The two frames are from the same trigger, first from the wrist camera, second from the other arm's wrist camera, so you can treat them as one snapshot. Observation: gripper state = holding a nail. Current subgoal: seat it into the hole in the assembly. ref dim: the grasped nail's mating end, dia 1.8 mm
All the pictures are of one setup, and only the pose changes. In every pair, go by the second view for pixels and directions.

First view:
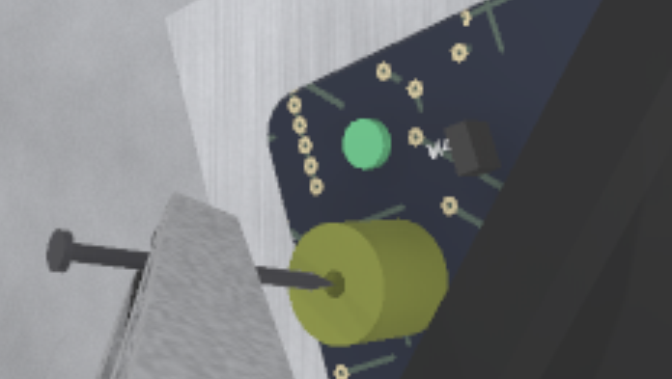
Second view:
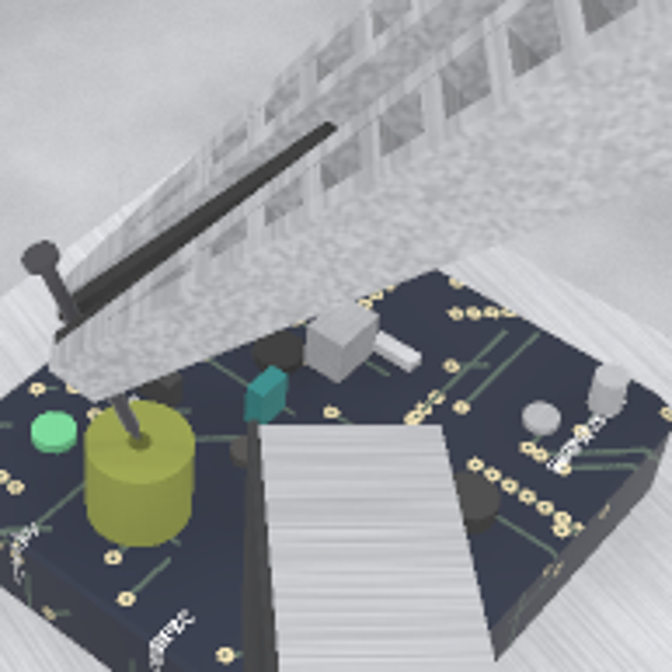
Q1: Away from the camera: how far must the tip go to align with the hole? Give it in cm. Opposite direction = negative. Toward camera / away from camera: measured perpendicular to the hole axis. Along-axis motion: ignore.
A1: 0.0
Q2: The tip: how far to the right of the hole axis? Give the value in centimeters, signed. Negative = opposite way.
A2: 0.0
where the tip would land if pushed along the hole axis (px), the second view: (139,441)
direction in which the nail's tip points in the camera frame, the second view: [0.32, 0.63, 0.71]

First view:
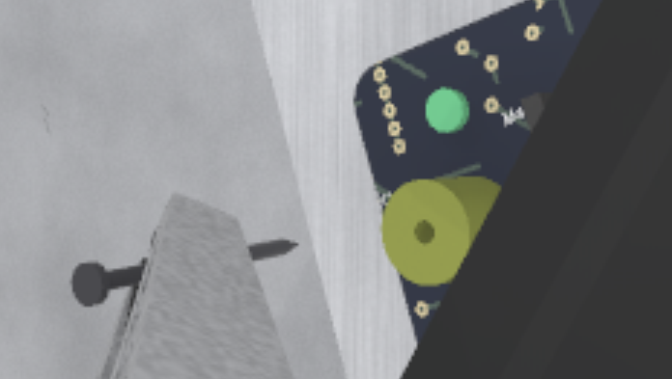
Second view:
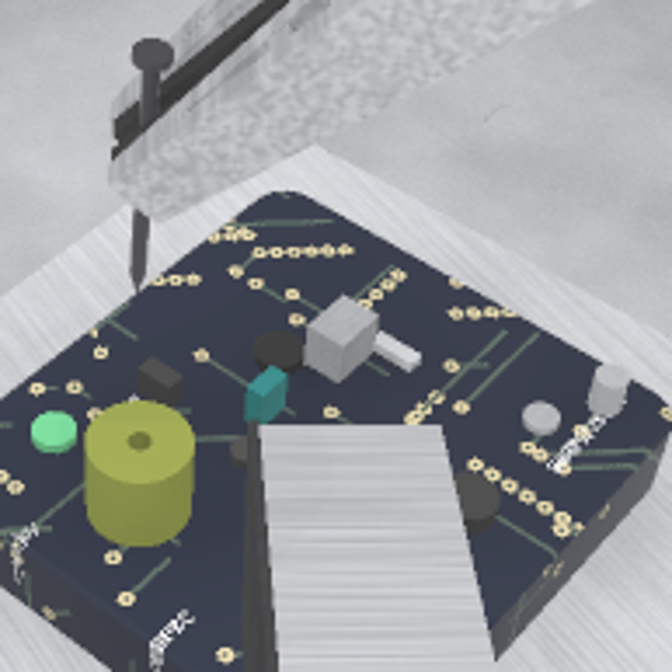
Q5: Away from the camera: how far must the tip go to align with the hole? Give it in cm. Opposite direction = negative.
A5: 0.0
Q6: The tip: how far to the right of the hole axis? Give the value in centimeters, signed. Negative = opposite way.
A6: -0.1
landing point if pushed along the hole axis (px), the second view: (135,441)
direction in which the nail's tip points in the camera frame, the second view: [-0.06, 0.67, 0.74]

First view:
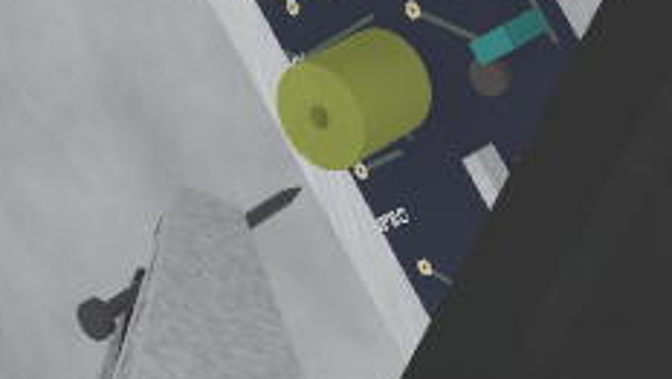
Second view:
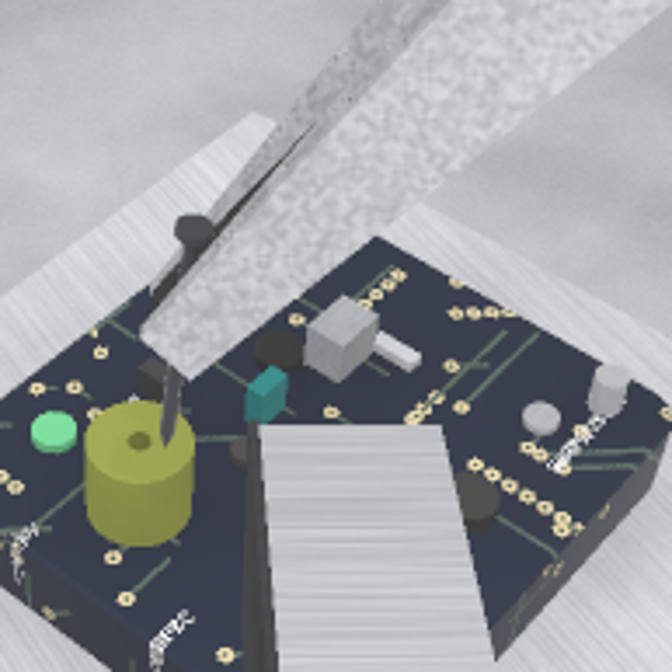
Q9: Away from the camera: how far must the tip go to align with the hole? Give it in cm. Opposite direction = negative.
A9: 0.5
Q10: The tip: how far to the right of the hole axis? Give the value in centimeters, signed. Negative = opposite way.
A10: 0.3
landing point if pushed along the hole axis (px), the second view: (164,477)
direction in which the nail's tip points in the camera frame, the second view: [-0.09, 0.72, 0.69]

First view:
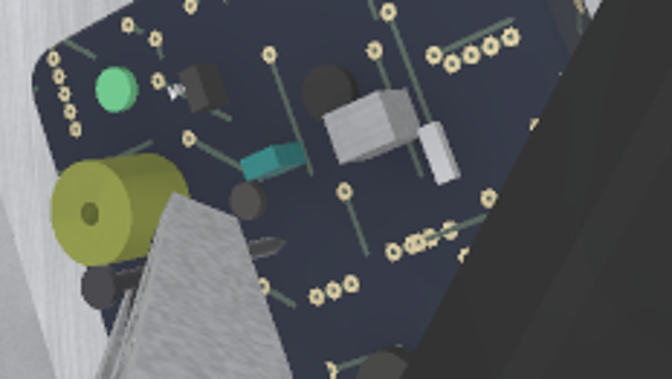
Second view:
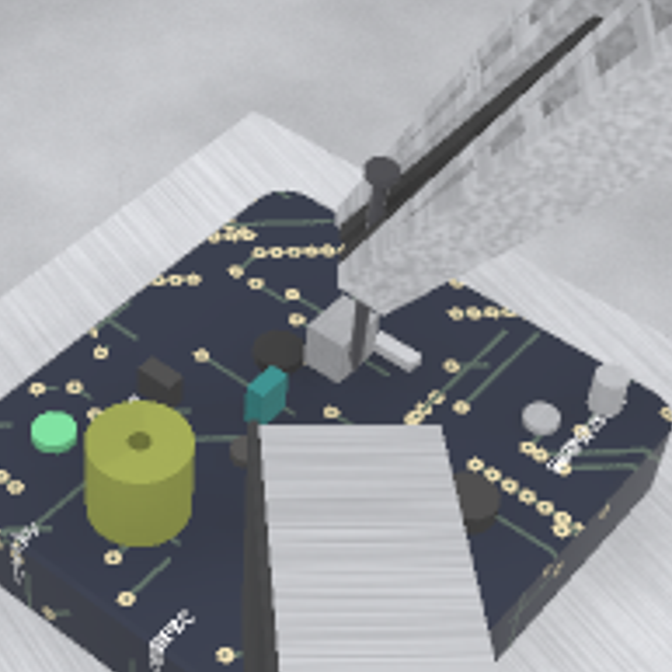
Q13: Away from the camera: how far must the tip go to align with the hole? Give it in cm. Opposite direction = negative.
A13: -1.4
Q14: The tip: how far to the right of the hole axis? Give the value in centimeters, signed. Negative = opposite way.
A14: 2.5
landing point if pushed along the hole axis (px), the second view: (353,373)
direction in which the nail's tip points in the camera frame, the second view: [-0.02, 0.69, 0.73]
